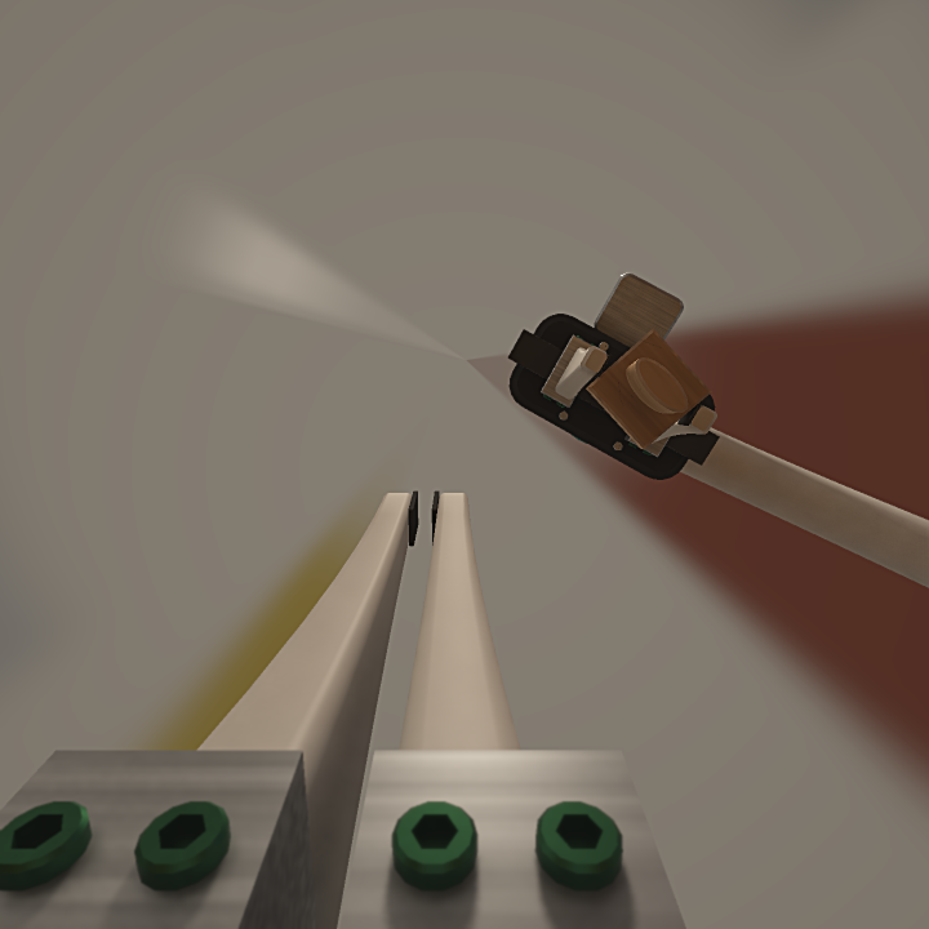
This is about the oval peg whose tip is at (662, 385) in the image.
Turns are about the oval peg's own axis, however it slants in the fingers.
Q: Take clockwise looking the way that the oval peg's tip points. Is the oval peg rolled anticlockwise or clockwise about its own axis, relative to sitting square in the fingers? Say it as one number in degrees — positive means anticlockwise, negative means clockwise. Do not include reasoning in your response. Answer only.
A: 18
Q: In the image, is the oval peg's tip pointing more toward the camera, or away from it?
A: Toward
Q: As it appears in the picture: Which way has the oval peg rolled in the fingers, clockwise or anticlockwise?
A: Clockwise
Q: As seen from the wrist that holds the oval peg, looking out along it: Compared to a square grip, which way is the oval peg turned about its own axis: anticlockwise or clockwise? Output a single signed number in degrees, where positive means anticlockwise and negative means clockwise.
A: 18
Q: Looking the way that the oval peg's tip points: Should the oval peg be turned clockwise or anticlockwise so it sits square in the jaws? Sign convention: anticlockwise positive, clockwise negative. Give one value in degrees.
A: -18
